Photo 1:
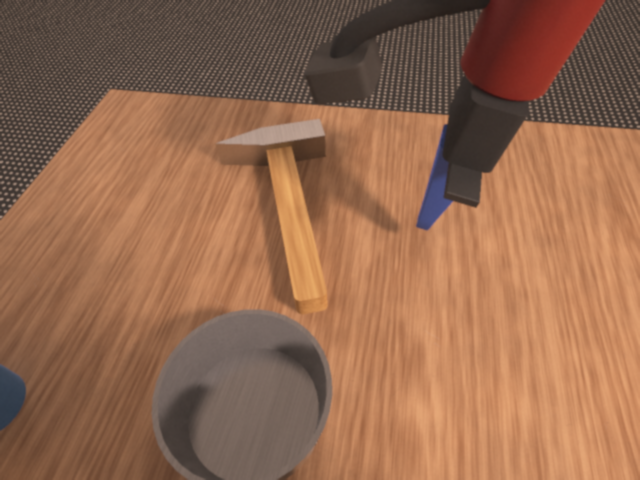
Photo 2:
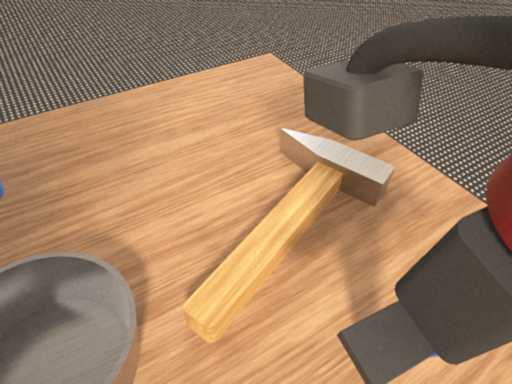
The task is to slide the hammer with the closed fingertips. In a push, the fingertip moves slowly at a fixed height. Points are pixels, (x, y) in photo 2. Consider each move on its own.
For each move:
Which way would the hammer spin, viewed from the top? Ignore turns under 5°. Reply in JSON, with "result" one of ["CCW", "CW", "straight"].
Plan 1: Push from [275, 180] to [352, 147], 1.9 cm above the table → {"result": "CW"}
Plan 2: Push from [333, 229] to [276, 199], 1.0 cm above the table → {"result": "CW"}
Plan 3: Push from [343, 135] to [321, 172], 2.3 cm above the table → {"result": "CCW"}
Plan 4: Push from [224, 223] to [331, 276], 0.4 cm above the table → {"result": "CCW"}
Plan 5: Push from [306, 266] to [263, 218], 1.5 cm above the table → {"result": "CW"}
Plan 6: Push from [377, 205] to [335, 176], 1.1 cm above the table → {"result": "straight"}
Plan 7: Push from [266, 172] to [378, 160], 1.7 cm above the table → {"result": "CW"}
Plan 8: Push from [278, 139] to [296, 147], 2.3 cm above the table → {"result": "straight"}
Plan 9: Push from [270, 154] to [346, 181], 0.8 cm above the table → {"result": "straight"}
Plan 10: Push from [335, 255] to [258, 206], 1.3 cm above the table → {"result": "CW"}
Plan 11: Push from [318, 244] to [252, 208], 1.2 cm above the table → {"result": "CW"}
